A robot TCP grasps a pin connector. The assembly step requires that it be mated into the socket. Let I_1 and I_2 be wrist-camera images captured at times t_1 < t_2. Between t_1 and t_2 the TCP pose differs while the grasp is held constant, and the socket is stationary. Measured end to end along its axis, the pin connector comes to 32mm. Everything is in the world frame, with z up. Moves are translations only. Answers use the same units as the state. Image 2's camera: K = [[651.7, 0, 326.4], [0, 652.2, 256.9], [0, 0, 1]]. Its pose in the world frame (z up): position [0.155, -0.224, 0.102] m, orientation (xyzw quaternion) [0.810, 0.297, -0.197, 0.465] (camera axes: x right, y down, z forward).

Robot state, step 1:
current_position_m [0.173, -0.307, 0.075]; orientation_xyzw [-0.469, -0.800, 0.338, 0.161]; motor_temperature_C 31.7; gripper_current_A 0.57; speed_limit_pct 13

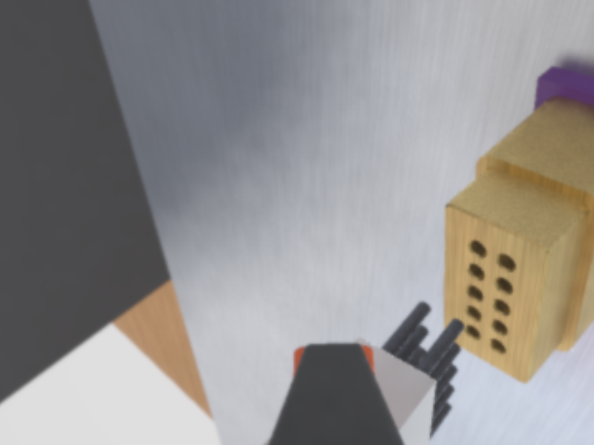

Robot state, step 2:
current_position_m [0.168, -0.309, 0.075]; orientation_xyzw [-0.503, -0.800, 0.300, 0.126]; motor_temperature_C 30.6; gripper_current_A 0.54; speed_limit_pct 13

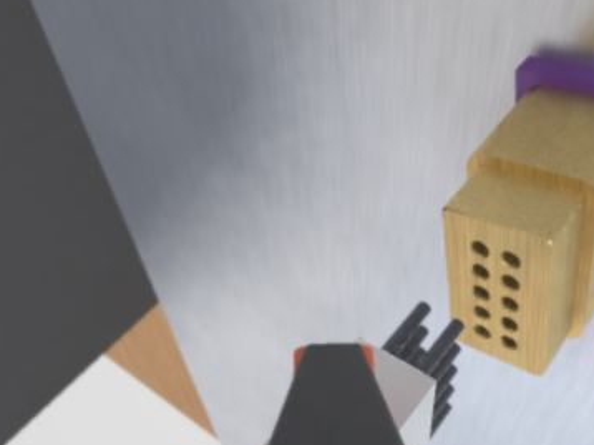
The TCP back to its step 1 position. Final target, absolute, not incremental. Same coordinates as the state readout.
[0.173, -0.307, 0.075]

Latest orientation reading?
[-0.503, -0.800, 0.300, 0.126]
